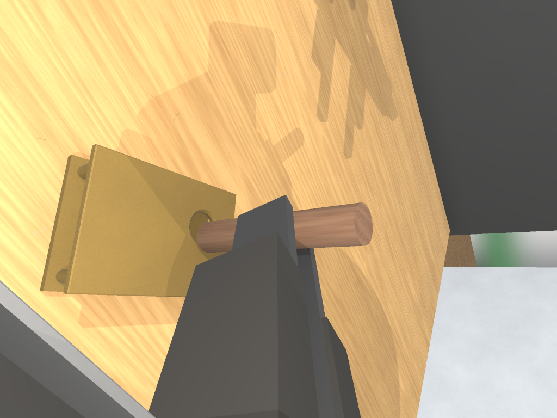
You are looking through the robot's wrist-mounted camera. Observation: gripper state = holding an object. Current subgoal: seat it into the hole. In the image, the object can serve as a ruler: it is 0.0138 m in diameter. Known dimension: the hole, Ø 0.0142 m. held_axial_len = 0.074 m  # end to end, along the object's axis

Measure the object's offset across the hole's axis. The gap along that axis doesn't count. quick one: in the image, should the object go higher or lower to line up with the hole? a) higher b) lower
a

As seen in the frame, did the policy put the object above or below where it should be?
Below

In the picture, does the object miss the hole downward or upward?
It misses downward in the picture.
